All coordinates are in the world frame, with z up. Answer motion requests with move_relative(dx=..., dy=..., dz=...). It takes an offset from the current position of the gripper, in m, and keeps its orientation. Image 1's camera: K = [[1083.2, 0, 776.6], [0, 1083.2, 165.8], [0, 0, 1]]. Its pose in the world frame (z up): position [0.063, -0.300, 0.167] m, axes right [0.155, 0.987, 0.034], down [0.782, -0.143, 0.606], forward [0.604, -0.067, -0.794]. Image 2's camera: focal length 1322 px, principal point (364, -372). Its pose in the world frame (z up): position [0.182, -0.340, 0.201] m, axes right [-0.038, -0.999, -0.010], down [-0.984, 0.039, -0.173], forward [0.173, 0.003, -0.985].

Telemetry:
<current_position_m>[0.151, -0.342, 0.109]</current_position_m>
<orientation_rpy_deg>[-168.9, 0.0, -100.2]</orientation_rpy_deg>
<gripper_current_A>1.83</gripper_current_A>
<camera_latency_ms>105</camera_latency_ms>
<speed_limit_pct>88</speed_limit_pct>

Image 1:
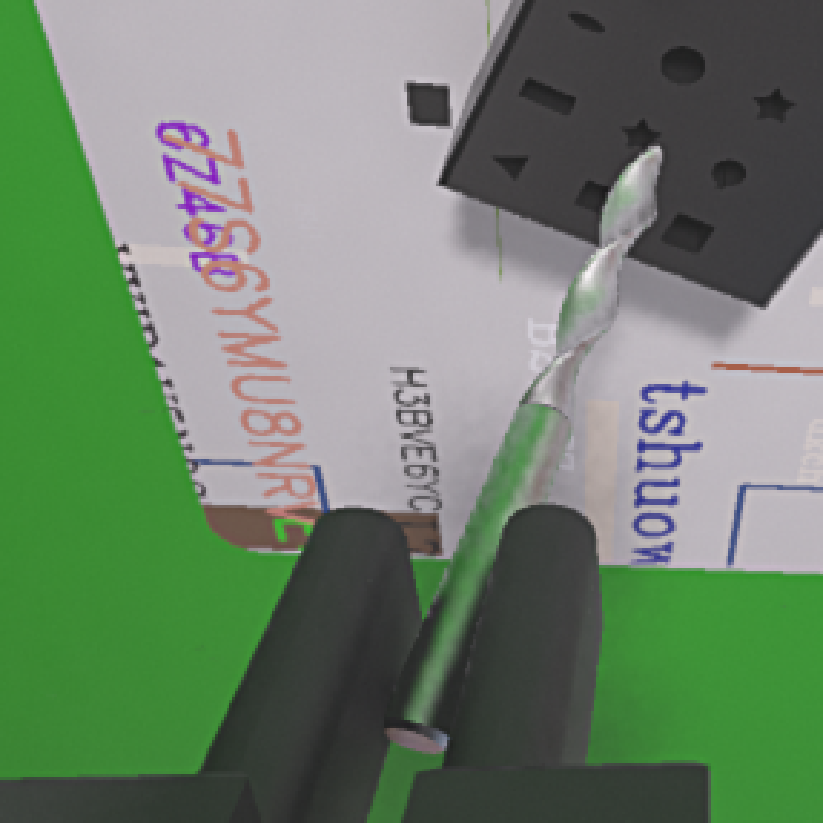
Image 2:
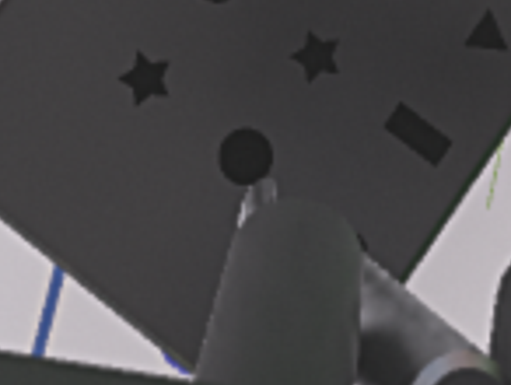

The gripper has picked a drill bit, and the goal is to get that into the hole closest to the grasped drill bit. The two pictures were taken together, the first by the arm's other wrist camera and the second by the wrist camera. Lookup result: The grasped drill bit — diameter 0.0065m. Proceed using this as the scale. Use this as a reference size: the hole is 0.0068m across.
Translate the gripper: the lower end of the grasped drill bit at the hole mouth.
move_relative(dx=0.000, dy=0.004, dz=-0.024)
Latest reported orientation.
[-168.9, 0.0, -100.2]
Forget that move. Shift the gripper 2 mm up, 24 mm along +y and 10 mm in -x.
move_relative(dx=-0.010, dy=0.024, dz=0.002)
